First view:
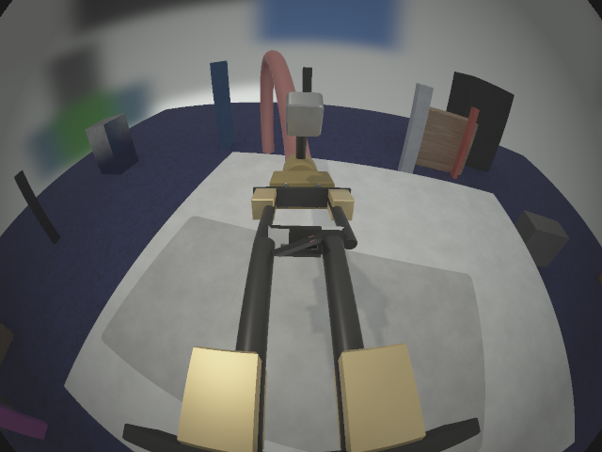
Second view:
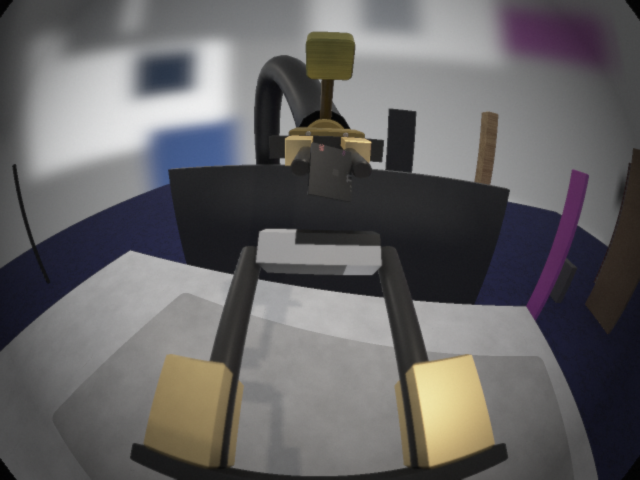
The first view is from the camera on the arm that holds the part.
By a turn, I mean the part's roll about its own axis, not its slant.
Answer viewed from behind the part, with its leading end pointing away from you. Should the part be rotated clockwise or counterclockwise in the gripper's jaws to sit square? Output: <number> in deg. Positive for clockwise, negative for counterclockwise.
19
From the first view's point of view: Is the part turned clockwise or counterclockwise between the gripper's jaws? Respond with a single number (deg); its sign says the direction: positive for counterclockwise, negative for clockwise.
19
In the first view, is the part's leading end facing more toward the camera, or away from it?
away
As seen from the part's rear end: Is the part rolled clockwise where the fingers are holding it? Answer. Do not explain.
no
